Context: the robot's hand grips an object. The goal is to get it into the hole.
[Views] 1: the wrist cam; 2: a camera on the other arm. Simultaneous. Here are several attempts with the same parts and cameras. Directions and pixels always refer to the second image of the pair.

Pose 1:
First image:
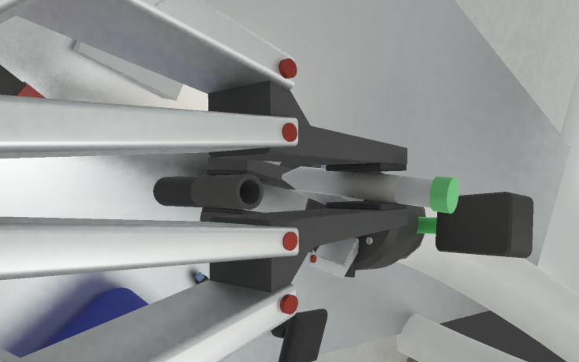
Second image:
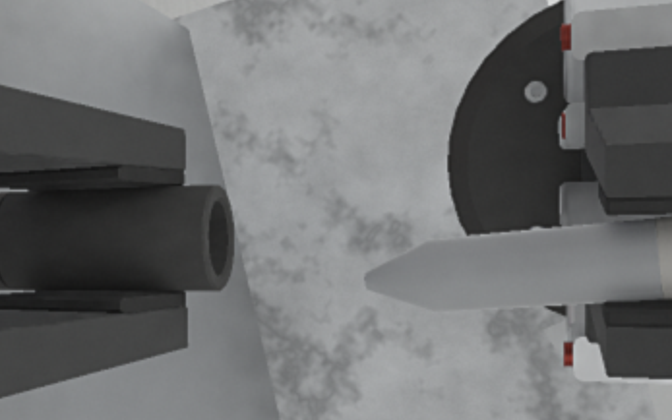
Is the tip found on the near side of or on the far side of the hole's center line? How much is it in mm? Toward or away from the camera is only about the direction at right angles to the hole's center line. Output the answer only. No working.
far side, 1.0 mm
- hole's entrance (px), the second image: [220, 237]

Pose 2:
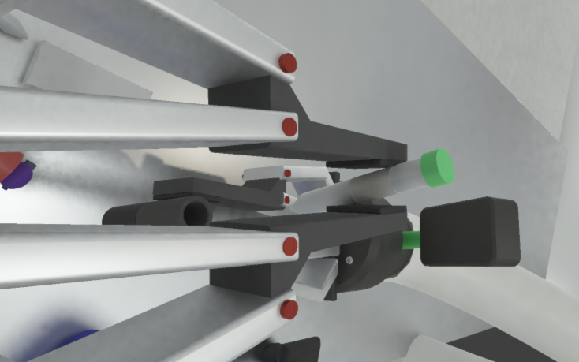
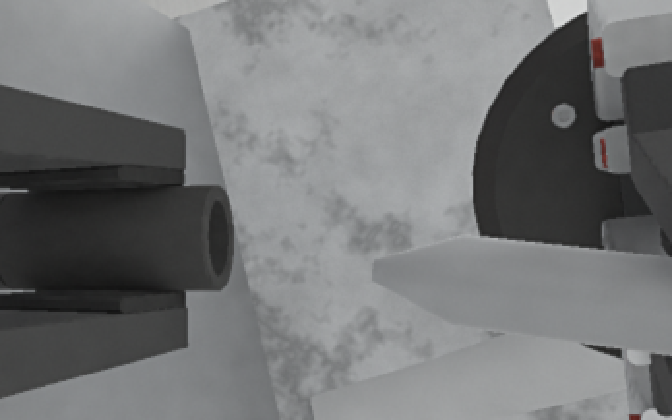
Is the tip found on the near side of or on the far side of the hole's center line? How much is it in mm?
near side, 27.7 mm
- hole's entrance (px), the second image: [220, 237]
